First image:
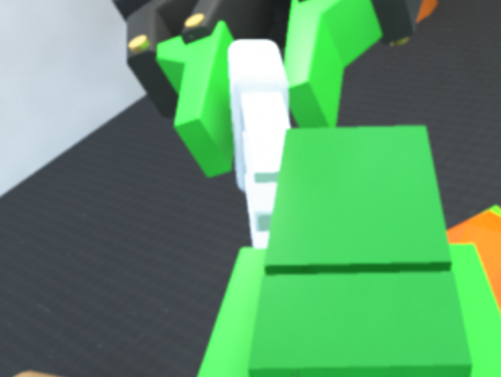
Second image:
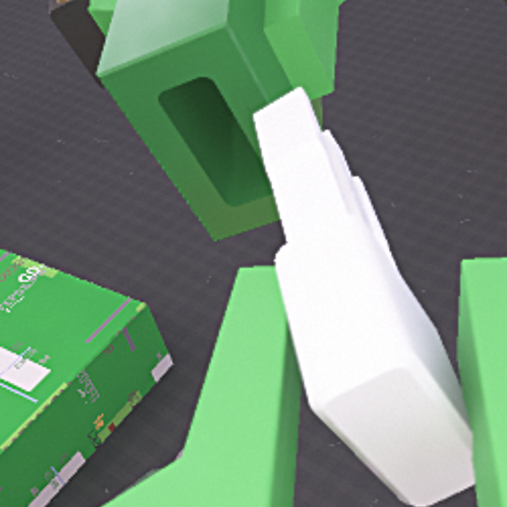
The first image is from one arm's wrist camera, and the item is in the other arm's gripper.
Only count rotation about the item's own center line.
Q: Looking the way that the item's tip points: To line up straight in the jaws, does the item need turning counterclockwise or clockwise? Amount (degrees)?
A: Clockwise, 24.1°
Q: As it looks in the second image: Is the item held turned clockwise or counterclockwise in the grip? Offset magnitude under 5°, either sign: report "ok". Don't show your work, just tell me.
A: Counterclockwise
